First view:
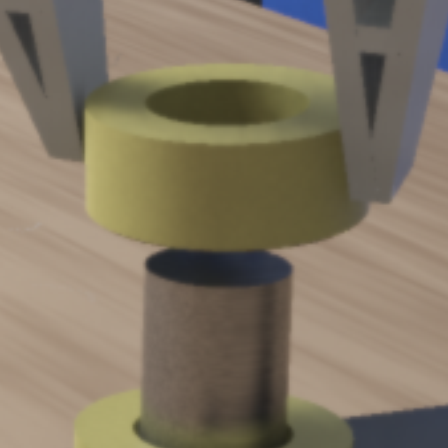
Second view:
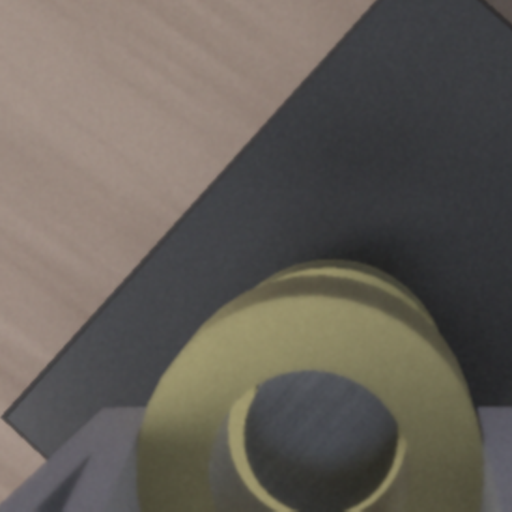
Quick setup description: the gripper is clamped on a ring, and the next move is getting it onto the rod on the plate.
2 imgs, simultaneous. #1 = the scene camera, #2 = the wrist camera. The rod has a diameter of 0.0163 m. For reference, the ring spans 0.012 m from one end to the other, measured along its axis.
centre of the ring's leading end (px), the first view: (227, 206)
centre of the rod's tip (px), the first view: (218, 265)
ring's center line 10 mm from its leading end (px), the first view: (227, 119)
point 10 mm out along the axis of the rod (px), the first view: (221, 178)
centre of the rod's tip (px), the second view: (320, 435)
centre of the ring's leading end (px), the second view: (317, 430)
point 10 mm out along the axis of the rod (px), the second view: (316, 462)
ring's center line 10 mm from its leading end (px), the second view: (311, 463)
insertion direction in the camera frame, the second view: [0.00, 0.07, 1.00]
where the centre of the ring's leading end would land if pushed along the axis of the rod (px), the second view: (320, 415)
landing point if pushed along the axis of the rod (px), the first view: (225, 260)

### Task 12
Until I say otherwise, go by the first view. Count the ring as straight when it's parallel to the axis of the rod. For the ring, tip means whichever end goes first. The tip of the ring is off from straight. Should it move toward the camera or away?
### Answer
toward

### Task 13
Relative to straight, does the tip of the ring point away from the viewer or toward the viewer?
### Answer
away

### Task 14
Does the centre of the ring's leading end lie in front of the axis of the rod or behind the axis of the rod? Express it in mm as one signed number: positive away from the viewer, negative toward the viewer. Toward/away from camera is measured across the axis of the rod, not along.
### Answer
2
